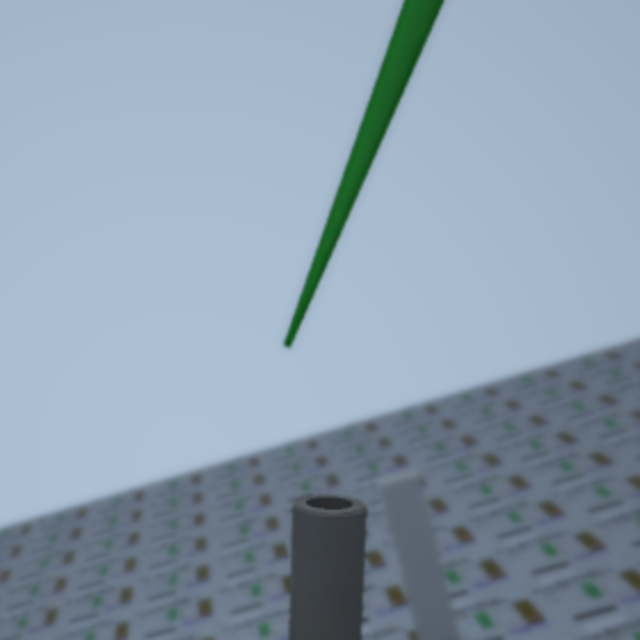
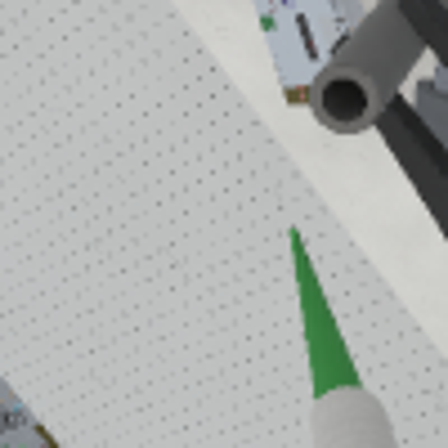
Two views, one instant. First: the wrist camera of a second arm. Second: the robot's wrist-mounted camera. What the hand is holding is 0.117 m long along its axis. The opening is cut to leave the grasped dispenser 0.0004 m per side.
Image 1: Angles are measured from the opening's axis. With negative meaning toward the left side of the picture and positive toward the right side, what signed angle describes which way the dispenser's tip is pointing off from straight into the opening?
-20.1°
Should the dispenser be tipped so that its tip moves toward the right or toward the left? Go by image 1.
Its tip should move toward the right.
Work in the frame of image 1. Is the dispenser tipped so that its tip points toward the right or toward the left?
Its tip points toward the left.
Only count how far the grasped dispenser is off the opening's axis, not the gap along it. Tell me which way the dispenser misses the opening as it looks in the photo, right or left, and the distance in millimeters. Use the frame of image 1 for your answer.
Left, 5.6 millimeters
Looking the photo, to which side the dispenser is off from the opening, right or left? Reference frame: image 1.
Left
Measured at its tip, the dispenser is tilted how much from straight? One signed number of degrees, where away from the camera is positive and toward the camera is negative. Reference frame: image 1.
+6.4°
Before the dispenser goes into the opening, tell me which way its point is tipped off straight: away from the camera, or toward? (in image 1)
Away
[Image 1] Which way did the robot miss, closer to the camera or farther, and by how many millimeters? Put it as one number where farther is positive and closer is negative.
-8.0 mm
